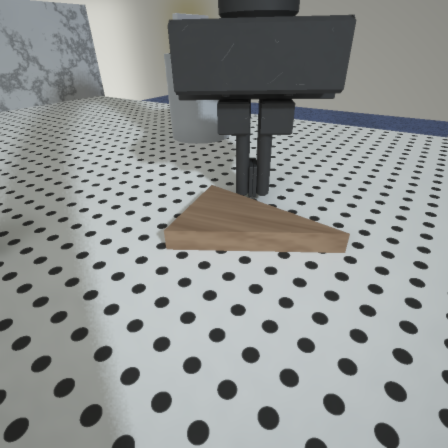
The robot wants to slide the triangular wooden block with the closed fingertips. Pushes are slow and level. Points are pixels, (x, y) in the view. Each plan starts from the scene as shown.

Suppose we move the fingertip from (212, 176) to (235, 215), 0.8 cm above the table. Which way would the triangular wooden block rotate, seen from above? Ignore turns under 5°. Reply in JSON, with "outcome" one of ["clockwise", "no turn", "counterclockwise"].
{"outcome": "counterclockwise"}

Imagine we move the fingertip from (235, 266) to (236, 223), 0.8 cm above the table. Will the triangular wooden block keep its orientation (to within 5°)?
Yes

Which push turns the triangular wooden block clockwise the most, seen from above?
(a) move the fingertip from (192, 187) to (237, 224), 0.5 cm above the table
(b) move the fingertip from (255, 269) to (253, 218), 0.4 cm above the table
(a)
